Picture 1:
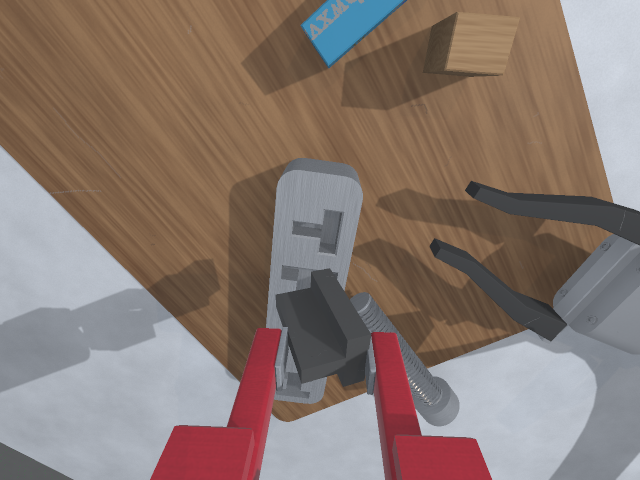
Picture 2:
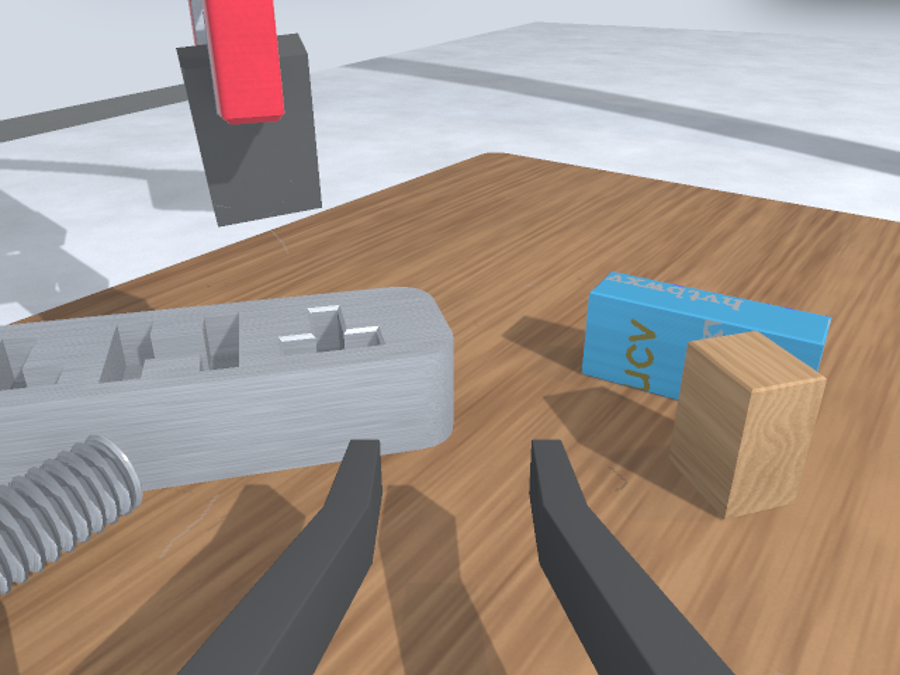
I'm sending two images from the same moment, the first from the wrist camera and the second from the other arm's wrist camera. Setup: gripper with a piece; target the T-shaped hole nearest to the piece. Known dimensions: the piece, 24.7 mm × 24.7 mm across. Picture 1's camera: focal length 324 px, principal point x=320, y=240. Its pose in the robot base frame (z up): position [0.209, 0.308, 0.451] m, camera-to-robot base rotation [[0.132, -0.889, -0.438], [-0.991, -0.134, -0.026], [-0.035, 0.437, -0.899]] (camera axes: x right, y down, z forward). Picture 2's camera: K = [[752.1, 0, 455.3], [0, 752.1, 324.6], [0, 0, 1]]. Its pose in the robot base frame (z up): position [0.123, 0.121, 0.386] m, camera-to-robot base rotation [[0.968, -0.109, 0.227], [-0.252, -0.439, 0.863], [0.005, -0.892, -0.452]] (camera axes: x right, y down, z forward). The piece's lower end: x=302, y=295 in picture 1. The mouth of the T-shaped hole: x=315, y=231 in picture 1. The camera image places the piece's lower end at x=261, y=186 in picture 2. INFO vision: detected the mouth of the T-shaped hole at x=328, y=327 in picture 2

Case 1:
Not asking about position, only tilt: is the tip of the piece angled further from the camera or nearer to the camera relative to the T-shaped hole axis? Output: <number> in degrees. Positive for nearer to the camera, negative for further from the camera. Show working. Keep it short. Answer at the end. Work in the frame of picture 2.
If it were straight, the piece would be seen about 74° from end-on
It's seen about 52° from end-on
Its rear end leans 74 - 52 = 22° nearer to the camera, so its tip points further from the camera
So: -22
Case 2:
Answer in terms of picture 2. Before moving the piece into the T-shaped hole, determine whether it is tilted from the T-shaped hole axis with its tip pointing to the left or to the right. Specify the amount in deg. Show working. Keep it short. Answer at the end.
Tip at x=261, y=186
10 mm back along its center line: x=255, y=152
If it were straight, that would be at x=256, y=145
The difference has a component of 1.2 px to the left
At about 4.3 px/mm, that's 1.2 / 4.3 = 0.3 mm
Its rear end leans asin(0.3 / 10) = 2° that way, so its tip points to the right
So: 2 degrees right
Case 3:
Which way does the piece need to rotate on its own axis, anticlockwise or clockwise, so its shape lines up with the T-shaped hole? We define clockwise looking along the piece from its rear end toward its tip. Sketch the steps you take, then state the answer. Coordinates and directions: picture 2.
Across its tip, its midline runs from x=209, y=195 to x=310, y=177
Matched to the T-shaped hole, that would run from x=209, y=191 to x=311, y=180
So it's rolled about 7° anticlockwise
So: clockwise
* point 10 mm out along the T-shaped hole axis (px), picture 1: x=314, y=239
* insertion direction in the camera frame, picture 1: [0.04, -0.44, 0.90]
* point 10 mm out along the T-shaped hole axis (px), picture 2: x=325, y=294
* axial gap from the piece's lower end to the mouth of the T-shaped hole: 40.0 mm
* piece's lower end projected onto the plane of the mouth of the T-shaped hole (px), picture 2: x=277, y=329
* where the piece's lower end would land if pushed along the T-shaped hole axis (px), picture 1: x=308, y=253
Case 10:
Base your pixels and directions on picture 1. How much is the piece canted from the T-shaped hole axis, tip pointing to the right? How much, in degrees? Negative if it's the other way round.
-22
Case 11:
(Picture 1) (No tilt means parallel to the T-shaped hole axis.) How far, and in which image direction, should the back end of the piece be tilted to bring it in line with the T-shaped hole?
22° to the left
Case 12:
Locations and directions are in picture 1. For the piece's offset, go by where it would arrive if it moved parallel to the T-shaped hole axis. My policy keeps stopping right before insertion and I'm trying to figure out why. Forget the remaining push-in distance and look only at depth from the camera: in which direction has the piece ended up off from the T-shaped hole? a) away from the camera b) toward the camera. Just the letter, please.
a
